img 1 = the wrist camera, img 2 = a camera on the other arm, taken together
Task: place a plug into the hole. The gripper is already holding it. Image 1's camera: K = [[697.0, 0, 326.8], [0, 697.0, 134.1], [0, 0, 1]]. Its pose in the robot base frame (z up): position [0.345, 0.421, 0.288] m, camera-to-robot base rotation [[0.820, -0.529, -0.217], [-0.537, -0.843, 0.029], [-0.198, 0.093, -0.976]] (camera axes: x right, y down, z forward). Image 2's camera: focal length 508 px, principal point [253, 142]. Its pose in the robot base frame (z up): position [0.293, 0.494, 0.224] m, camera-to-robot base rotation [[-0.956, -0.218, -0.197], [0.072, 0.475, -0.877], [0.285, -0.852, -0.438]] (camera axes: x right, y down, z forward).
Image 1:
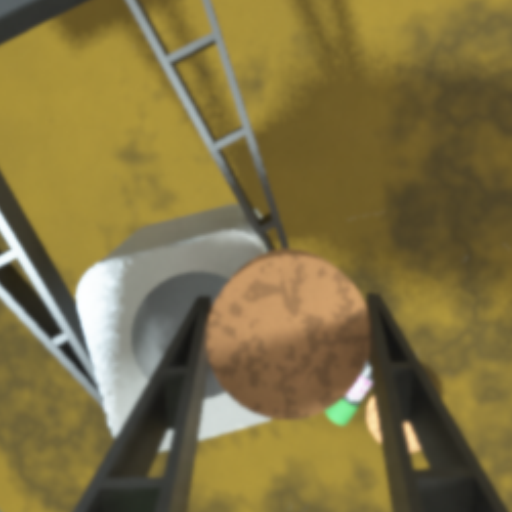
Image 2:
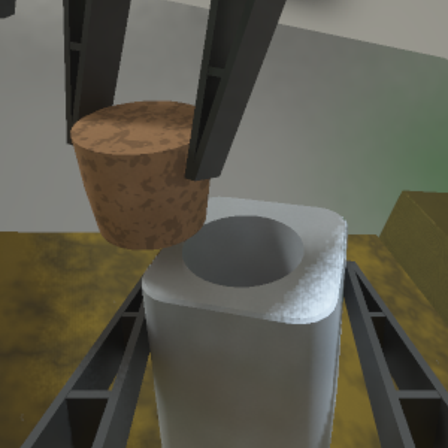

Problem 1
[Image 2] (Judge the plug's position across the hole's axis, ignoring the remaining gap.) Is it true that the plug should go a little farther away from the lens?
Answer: No
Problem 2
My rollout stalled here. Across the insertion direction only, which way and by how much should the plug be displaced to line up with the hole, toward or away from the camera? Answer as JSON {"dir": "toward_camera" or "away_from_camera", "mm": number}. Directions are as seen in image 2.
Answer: {"dir": "toward_camera", "mm": 4.9}
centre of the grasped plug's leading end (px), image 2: [153, 218]
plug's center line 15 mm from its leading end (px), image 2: [146, 158]
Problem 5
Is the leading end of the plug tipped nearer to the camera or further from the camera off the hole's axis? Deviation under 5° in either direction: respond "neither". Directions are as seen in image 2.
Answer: neither
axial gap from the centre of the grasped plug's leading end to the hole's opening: 6.6 mm
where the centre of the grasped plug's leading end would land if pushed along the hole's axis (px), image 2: [156, 242]
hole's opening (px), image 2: [243, 247]
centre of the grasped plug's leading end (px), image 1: [286, 306]
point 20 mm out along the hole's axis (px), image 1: [187, 368]
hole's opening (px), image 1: [196, 335]
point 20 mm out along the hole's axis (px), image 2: [241, 167]
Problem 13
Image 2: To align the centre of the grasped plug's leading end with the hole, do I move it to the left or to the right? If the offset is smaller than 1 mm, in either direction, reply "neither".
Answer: right
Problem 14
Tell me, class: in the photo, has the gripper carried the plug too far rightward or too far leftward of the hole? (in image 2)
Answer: It has carried it too far leftward.
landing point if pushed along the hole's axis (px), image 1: [285, 298]
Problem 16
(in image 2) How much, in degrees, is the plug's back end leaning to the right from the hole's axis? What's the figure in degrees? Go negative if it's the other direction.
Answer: 0
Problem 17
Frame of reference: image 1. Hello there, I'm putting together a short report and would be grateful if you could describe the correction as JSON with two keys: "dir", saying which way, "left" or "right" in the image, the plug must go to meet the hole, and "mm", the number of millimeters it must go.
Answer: {"dir": "left", "mm": 17.9}
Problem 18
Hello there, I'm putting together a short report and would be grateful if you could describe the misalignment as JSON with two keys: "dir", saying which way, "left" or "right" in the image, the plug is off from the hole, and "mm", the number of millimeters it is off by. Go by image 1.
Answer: {"dir": "right", "mm": 17.9}
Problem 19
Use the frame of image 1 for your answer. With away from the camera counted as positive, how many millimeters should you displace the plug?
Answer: 9.1 mm
